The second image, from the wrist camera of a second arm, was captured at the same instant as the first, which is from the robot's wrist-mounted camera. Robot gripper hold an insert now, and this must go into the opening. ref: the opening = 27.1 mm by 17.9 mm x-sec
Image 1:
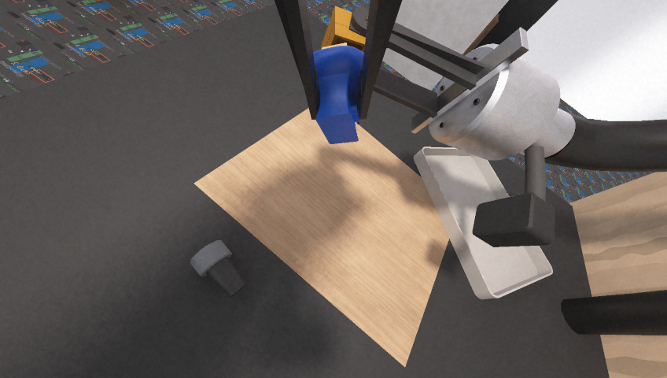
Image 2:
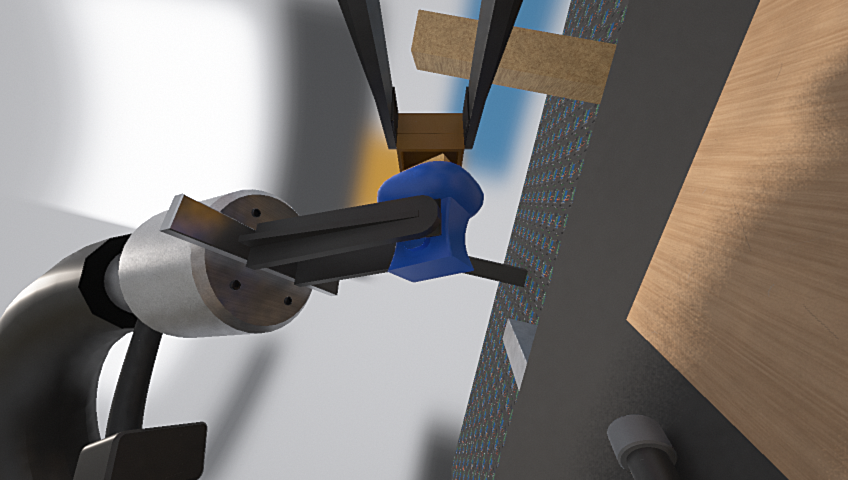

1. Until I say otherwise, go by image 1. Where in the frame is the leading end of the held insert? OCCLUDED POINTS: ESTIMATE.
(338, 59)
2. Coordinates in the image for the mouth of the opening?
(342, 59)
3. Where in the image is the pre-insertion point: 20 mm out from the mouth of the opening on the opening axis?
(343, 84)
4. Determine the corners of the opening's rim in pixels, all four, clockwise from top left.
(337, 39), (363, 47), (347, 76), (324, 70)
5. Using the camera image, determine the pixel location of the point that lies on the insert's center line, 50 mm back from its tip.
(338, 125)
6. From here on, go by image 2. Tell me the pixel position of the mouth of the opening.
(430, 164)
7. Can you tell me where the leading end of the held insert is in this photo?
(430, 170)
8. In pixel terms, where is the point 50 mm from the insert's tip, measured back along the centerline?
(430, 262)
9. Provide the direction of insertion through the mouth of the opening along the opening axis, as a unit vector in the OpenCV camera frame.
[0.00, -0.90, 0.43]
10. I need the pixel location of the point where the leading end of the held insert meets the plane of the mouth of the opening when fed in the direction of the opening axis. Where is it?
(430, 168)
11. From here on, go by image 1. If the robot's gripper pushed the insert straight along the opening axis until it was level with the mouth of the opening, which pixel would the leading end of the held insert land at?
(338, 58)
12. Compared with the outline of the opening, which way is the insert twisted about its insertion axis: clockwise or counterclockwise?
It's twisted counterclockwise.
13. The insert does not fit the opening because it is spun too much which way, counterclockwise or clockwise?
counterclockwise
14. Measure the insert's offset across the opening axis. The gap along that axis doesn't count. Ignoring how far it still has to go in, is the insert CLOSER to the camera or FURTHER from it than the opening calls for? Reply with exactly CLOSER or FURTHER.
CLOSER
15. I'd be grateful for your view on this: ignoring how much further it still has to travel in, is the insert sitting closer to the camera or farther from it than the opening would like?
closer
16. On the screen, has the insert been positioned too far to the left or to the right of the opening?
It has been positioned too far to the left.
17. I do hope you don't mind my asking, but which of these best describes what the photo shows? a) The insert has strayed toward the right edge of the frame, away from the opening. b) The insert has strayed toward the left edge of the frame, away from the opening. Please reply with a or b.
b
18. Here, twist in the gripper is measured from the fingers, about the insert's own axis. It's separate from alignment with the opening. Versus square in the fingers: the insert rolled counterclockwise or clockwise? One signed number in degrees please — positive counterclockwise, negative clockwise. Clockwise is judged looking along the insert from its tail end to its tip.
13
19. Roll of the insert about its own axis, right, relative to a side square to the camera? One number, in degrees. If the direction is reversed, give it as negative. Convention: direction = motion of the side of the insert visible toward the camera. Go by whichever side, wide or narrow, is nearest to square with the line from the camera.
-13
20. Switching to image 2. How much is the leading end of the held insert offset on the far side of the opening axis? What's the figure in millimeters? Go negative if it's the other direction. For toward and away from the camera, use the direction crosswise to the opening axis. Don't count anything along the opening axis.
3.2
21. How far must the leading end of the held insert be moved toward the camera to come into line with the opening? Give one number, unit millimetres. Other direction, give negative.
3.2
